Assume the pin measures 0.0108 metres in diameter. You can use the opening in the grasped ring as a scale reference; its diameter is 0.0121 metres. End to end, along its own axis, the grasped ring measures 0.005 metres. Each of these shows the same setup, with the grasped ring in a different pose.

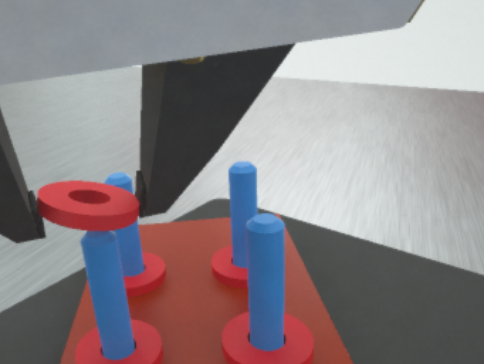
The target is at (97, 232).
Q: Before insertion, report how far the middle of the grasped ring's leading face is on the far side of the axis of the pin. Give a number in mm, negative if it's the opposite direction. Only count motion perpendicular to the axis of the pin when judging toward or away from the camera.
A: +1.2

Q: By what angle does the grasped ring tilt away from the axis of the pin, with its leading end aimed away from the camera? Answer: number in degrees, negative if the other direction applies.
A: -1
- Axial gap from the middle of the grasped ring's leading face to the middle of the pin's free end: 6.5 mm

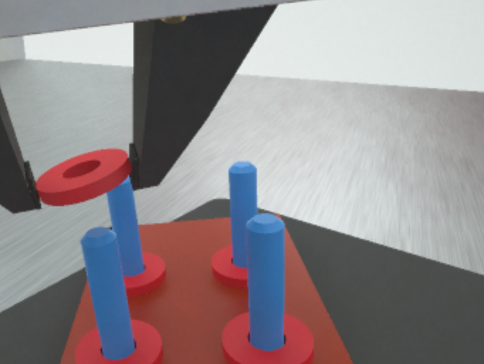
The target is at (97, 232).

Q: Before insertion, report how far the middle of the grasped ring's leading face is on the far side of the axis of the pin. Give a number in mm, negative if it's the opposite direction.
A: +10.0

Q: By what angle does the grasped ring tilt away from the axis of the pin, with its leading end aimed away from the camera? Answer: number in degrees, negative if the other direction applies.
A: +1
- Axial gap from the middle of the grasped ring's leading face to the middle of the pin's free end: 12.2 mm

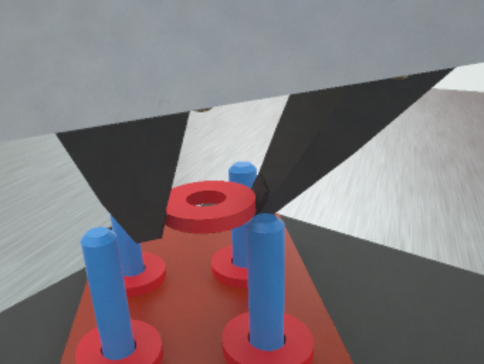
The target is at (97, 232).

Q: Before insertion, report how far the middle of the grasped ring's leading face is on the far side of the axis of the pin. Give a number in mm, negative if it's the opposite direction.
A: +4.0

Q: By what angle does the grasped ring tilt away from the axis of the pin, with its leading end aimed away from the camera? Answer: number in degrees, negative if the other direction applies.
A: 0
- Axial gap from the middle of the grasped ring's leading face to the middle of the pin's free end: 0.2 mm

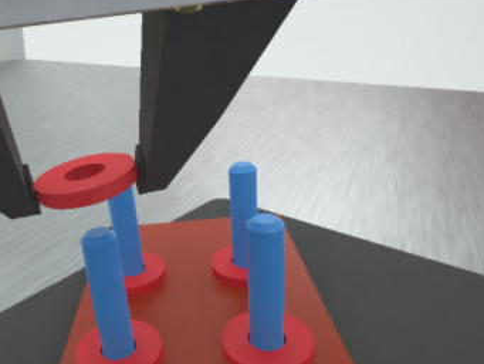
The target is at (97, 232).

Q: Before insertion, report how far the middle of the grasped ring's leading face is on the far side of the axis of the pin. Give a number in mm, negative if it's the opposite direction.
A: +2.4

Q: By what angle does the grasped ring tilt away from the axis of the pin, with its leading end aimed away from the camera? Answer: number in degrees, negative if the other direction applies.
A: +1
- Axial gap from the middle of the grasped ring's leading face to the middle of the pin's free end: 13.6 mm

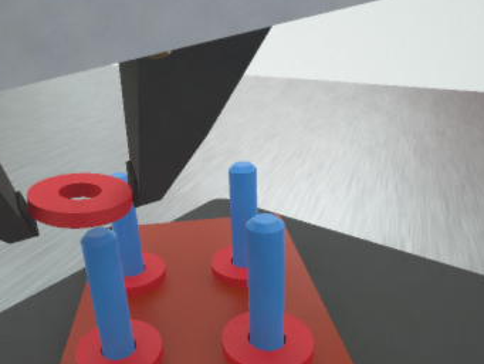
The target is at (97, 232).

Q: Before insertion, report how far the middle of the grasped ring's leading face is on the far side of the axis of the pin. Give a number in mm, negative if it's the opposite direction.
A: -0.1

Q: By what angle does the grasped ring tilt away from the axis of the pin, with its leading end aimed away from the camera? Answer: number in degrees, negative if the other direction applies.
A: +2
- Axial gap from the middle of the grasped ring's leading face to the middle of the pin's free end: 9.2 mm

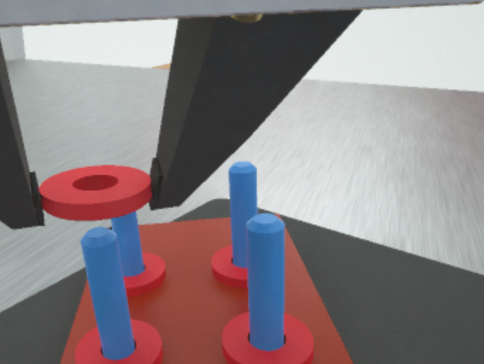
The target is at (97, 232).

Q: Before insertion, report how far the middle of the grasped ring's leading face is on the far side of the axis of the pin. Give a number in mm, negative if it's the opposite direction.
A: -8.0
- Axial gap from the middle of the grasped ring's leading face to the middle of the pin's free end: 13.5 mm

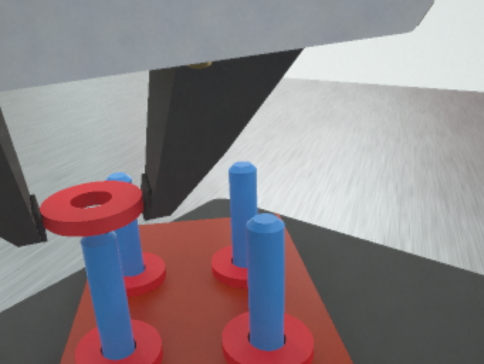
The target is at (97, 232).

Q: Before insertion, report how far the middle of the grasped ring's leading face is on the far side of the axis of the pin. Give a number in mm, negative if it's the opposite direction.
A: 0.0

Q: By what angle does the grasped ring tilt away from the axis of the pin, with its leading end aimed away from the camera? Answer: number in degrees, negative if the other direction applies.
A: 0
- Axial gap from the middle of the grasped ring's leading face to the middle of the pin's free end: 6.0 mm

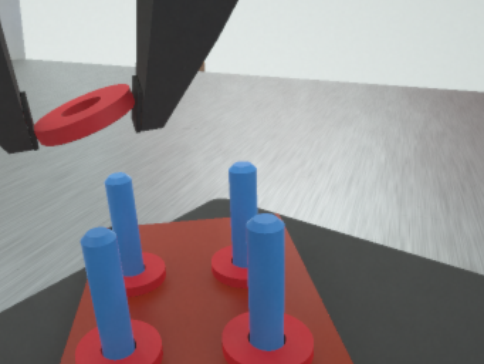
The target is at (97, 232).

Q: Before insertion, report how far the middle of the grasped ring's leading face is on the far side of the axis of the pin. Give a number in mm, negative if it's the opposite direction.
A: +6.7

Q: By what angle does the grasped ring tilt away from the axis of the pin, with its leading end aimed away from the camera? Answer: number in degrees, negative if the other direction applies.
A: +2
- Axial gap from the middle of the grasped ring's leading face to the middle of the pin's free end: 31.0 mm
